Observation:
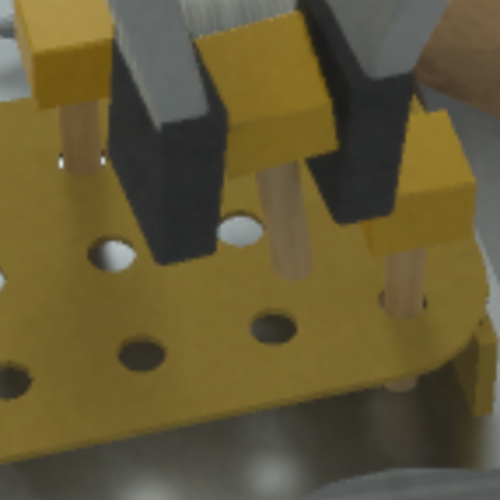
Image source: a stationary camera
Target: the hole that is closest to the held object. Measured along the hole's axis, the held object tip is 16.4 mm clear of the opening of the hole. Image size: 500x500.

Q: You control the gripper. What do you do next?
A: Swing the held object's rear end 5 deg to the right and 11 deg further from the camera, pivoting on its tip. Shift the held object 3 mm to the left and 2 mm further from the camera. Then guide it straight in.
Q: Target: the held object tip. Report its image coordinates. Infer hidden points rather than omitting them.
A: [293, 265]
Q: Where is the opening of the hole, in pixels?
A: [273, 326]
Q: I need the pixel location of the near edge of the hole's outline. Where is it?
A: [273, 345]
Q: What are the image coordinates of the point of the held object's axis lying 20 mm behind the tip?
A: [280, 191]
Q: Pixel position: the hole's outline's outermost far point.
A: [273, 307]
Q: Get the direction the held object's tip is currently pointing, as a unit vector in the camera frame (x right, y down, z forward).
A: [0.06, 0.46, 0.89]
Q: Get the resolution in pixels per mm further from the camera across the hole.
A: 5.3
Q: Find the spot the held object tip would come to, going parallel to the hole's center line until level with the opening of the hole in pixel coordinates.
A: [292, 339]
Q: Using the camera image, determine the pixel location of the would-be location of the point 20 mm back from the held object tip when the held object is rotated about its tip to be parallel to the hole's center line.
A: [293, 168]
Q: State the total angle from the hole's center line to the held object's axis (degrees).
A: 12
